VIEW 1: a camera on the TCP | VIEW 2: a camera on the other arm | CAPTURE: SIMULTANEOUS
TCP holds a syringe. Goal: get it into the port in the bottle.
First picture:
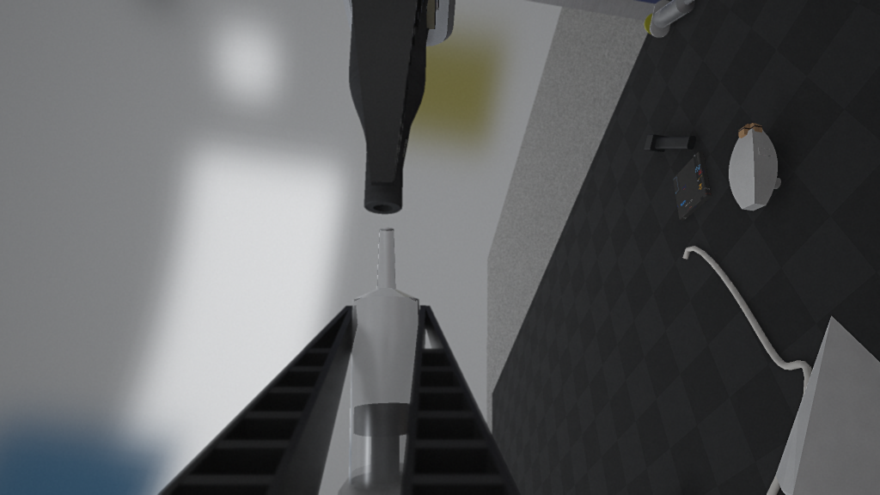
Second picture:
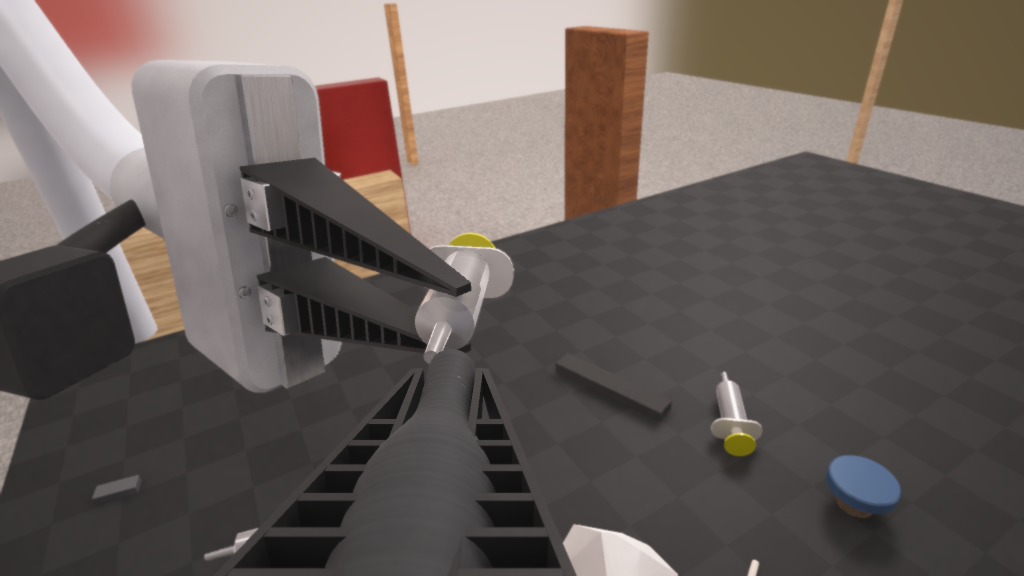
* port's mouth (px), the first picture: (383, 208)
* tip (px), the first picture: (386, 229)
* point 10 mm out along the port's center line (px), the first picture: (382, 240)
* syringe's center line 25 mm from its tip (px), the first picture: (386, 319)
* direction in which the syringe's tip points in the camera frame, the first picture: [-0.02, -0.98, 0.22]
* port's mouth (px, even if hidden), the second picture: (452, 368)
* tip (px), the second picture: (431, 357)
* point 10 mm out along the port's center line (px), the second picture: (456, 348)
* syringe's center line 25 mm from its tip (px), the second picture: (447, 317)
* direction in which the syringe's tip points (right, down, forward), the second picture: [-0.06, 0.37, -0.93]
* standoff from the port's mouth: 8.7 mm
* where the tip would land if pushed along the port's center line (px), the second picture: (426, 375)
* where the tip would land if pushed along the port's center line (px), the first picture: (387, 200)
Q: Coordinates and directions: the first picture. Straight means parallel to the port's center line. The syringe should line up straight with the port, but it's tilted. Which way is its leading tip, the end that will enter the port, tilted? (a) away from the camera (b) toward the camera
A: b
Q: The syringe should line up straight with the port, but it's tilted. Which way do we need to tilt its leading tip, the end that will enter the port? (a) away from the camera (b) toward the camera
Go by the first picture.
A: a
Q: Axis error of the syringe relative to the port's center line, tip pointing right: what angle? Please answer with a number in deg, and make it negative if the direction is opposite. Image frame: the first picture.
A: -1
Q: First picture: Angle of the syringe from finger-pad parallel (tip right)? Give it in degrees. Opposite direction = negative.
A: -1
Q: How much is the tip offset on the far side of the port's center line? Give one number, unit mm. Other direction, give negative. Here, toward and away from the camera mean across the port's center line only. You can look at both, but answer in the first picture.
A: -6.7
